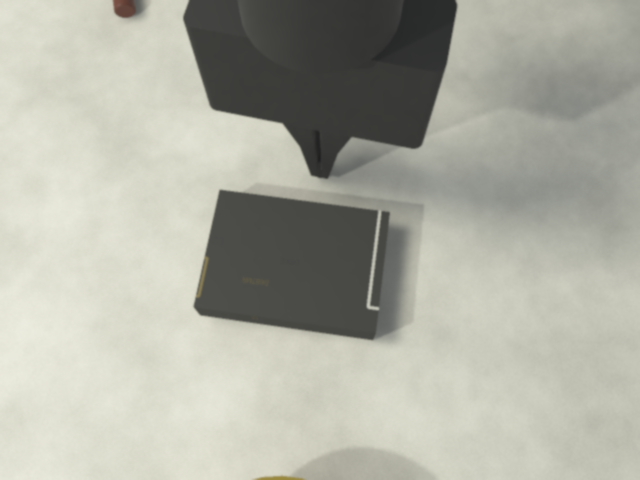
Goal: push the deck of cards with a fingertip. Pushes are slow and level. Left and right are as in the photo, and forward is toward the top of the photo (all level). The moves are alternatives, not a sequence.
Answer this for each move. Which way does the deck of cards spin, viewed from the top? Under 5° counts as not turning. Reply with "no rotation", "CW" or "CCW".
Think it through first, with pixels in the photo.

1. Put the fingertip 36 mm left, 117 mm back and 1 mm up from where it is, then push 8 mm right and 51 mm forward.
Center of mass: (295, 263)
Path: (254, 364) to (271, 273)
Looking along the push, its line passes 13 mm left of the center of mass.
Pushing on the left turns it clockwise.
Answer: CW

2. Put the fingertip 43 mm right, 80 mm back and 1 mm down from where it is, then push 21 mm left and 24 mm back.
Center of mass: (295, 263)
Path: (398, 299) to (361, 341)
Looking along the push, its line passes 56 mm left of the center of mass.
Pushing on the left turns it clockwise.
Answer: CW

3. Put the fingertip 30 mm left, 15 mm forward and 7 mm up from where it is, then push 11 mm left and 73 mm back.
Center of mass: (295, 263)
Path: (271, 141) to (249, 256)
Looking along the push, its line passes 26 mm right of the center of mass.
Pushing on the right turns it counterclockwise.
Answer: CCW

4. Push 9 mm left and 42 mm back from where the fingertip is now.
Center of mass: (295, 263)
Path: (321, 169) to (305, 234)
Looking along the push, its line passes 1 mm left of the center of mass.
That leaves almost no lever to turn it.
Answer: no rotation

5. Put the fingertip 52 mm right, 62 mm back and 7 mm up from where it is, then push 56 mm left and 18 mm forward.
Center of mass: (295, 263)
Path: (414, 263) to (313, 232)
Looking along the push, its line passes 20 mm right of the center of mass.
Pushing on the right turns it counterclockwise.
Answer: CCW

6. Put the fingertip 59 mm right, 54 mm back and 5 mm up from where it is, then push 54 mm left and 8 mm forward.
Center of mass: (295, 263)
Path: (425, 251) to (329, 238)
Looking along the push, its line passes 17 mm right of the center of mass.
Pushing on the right turns it counterclockwise.
Answer: CCW

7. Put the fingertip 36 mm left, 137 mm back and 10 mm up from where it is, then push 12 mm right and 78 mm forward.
Center of mass: (295, 263)
Path: (251, 401) to (277, 256)
Looking along the push, its line passes 10 mm left of the center of mass.
Pushing on the left turns it clockwise.
Answer: CW

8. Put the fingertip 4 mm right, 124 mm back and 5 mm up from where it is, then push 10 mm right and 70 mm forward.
Center of mass: (295, 263)
Path: (328, 376) to (346, 250)
Looking along the push, its line passes 27 mm right of the center of mass.
Pushing on the right turns it counterclockwise.
Answer: CCW
